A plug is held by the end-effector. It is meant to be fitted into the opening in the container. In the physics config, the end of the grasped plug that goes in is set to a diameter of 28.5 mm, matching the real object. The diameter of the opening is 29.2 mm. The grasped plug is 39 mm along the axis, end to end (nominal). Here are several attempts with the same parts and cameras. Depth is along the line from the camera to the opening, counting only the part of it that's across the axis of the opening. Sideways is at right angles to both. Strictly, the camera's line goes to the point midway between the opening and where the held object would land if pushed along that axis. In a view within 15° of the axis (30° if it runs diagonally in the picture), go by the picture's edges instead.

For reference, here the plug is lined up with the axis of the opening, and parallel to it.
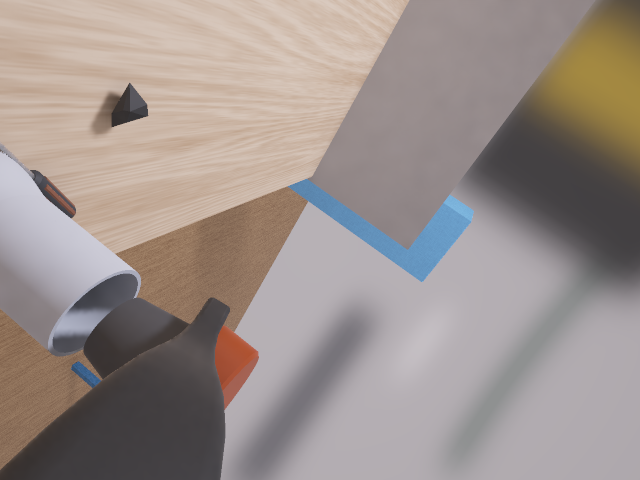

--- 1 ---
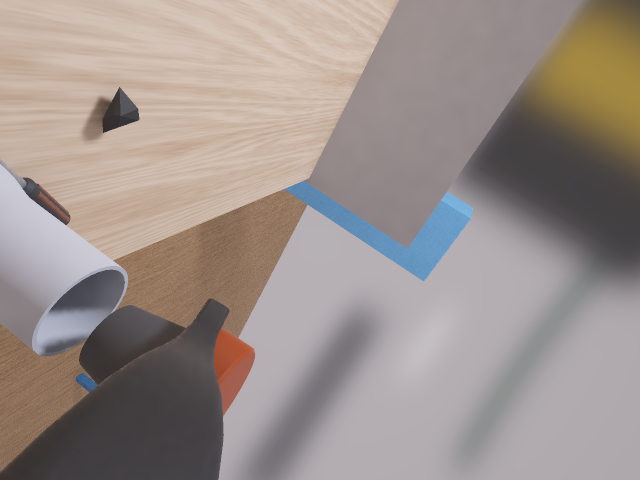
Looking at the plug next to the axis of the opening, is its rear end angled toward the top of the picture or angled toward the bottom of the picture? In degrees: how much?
2.5 deg up
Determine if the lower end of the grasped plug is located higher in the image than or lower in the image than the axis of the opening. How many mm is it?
1.1 mm lower
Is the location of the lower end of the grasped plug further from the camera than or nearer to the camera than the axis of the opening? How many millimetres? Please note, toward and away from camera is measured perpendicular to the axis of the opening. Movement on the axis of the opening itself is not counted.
4.3 mm further

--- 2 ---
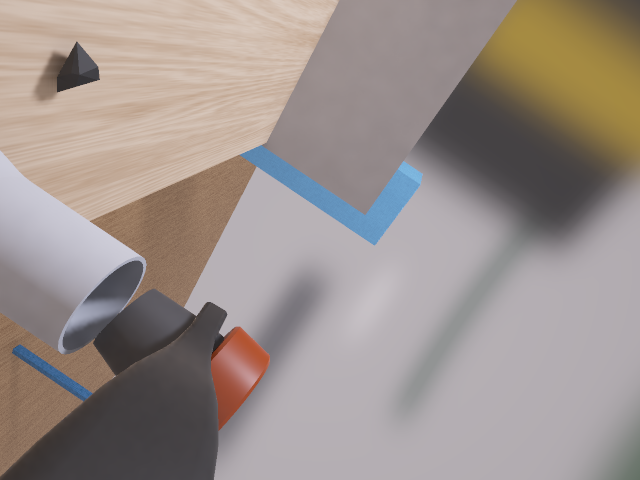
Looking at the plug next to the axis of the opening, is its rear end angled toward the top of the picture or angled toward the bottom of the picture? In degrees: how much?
9.0 deg down
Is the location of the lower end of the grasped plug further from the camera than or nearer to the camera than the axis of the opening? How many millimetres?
4.8 mm further

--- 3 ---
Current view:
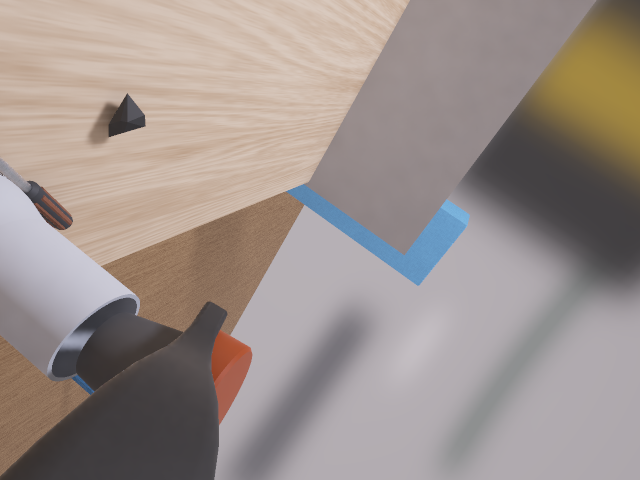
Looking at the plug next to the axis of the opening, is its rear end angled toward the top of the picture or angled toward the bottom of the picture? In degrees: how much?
7.4 deg up
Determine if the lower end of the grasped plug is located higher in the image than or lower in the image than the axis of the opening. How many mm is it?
0.0 mm
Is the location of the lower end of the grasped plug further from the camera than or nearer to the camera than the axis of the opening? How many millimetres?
0.0 mm

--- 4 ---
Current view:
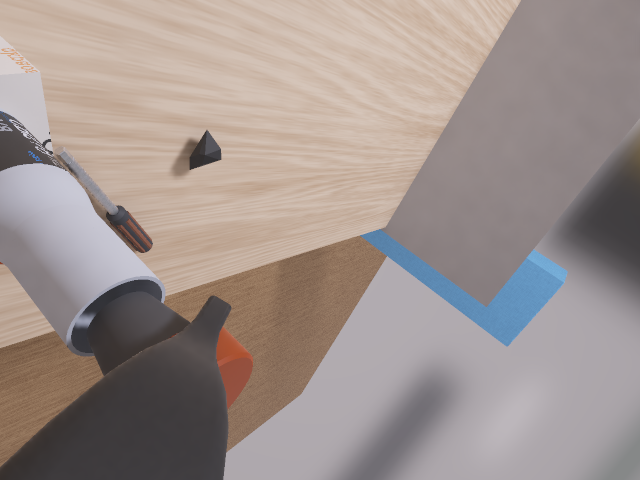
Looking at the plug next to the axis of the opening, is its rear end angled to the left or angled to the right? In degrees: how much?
0.0 deg
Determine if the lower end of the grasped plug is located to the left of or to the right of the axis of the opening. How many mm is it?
0.0 mm
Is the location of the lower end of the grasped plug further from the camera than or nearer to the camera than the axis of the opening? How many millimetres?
0.1 mm nearer

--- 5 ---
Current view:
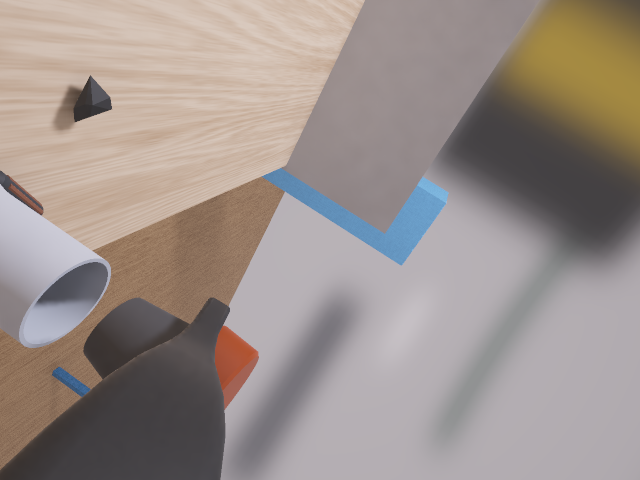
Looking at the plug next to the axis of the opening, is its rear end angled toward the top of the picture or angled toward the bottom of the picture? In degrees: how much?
4.2 deg down
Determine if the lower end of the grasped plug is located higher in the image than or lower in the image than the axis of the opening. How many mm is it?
1.9 mm higher
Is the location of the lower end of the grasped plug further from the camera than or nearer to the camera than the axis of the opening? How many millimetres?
1.0 mm nearer

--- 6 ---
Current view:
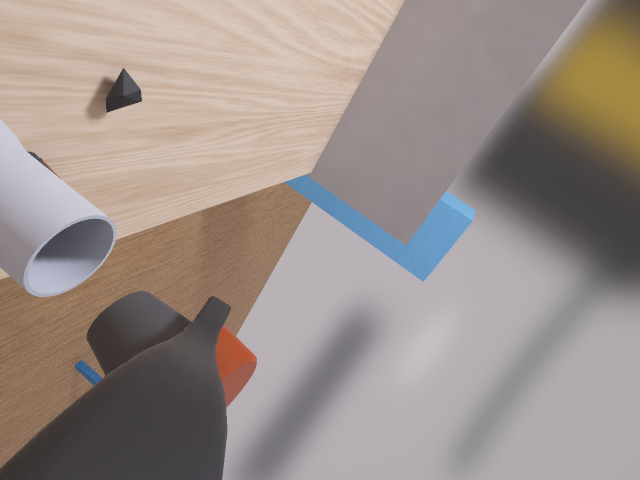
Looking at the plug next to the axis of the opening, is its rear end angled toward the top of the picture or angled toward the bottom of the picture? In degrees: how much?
6.2 deg down
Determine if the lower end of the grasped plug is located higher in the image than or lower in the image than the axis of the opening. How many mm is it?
4.8 mm lower
